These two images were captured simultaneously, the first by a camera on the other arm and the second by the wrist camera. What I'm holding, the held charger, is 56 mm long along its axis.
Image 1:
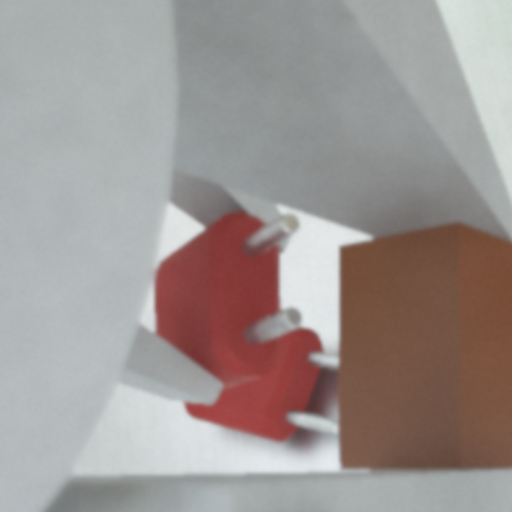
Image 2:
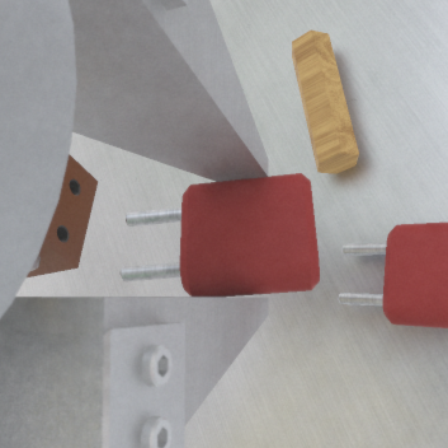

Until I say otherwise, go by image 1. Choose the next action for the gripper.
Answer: Tilt the held charger's back end 8° toward the top of the picture and 15° toward the viewer, pivoting on its tip. Move the held charger 17.8 mm toward the bottom of the picture and 5.3 mm toward the viewer. Then slide it straight in.
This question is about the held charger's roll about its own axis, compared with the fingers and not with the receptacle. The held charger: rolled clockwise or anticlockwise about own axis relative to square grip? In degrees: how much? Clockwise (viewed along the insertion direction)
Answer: Clockwise, 25°
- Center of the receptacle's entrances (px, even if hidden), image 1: (392, 352)
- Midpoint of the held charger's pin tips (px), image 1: (293, 269)
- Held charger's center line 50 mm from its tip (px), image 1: (193, 322)
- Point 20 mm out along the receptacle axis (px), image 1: (310, 360)
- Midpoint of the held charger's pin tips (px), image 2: (124, 246)
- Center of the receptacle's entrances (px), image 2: (69, 210)
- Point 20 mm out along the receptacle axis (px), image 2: (117, 197)
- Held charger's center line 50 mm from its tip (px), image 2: (292, 231)
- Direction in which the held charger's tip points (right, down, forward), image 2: [-0.99, 0.08, 0.14]
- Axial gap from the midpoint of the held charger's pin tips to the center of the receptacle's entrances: 25.8 mm
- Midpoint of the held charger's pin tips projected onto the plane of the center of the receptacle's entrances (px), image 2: (59, 259)
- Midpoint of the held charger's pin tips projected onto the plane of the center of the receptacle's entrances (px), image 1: (395, 250)
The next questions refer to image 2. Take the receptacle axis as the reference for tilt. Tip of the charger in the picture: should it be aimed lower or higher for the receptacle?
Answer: lower
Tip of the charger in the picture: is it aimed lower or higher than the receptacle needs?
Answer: higher
